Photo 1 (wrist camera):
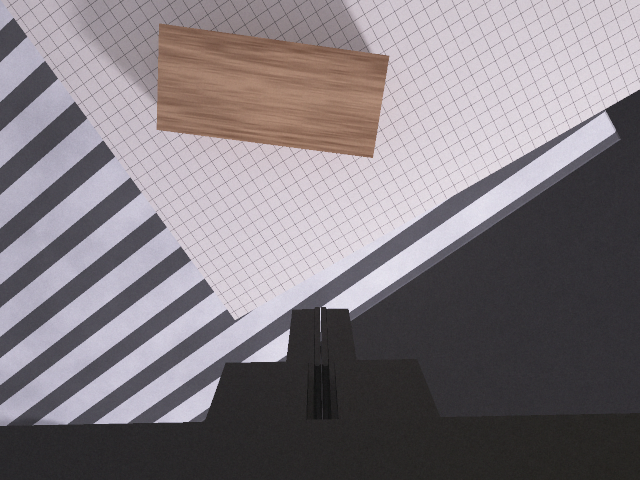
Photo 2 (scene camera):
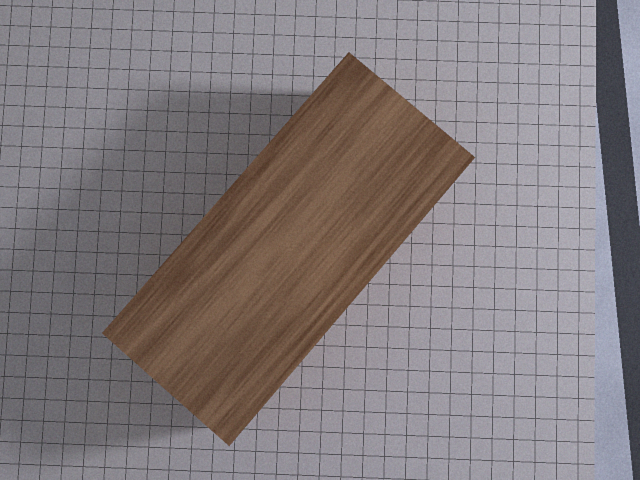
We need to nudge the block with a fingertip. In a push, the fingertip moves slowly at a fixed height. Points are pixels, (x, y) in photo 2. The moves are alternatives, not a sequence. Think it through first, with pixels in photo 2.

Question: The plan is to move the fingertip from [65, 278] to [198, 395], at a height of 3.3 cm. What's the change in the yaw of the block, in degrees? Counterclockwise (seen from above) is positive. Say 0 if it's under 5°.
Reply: Center of mass: [293, 248]
Looking along the push, its line passes 6.0 cm right of the center of mass.
Pushing on the right turns it counterclockwise.
Answer: 29

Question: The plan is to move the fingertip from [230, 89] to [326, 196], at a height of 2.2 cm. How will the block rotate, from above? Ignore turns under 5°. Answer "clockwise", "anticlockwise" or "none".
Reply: Center of mass: [293, 248]
Looking along the push, its line passes 2.2 cm left of the center of mass.
Pushing on the left turns it clockwise.
Answer: clockwise

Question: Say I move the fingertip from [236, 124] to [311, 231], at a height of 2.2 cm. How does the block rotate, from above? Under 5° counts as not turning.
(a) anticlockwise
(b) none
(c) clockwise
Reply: Center of mass: [293, 248]
Looking along the push, its line passes 0.9 cm left of the center of mass.
Pushing on the left turns it clockwise.
Answer: c

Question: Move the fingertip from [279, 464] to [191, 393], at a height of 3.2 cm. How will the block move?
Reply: Center of mass: [293, 248]
Looking along the push, its line passes 6.2 cm left of the center of mass.
Pushing on the left turns it clockwise.
Answer: It slides, and turns clockwise by about 20° (seen from above).

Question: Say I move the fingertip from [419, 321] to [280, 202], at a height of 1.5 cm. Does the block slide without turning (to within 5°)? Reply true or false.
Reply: Center of mass: [293, 248]
Looking along the push, its line passes 1.1 cm right of the center of mass.
Pushing on the right turns it counterclockwise.
Answer: false

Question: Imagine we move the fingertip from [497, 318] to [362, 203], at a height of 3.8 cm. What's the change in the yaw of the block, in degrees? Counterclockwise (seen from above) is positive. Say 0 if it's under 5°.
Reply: Center of mass: [293, 248]
Looking along the push, its line passes 2.7 cm right of the center of mass.
Pushing on the right turns it counterclockwise.
Answer: 20

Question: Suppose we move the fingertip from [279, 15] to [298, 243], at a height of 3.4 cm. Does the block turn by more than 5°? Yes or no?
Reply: Center of mass: [293, 248]
Looking along the push, its line passes 0.2 cm left of the center of mass.
The fingertip meets that side 44° from head-on, so it slides along it, and the force ends up left of the center of mass.
That turns it clockwise.
Answer: Yes
